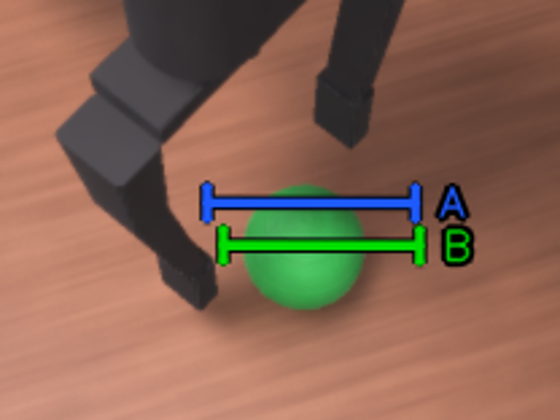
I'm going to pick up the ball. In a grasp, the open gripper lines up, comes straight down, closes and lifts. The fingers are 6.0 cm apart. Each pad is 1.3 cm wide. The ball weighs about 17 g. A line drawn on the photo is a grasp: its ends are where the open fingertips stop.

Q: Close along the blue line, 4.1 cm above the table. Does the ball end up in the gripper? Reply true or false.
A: false
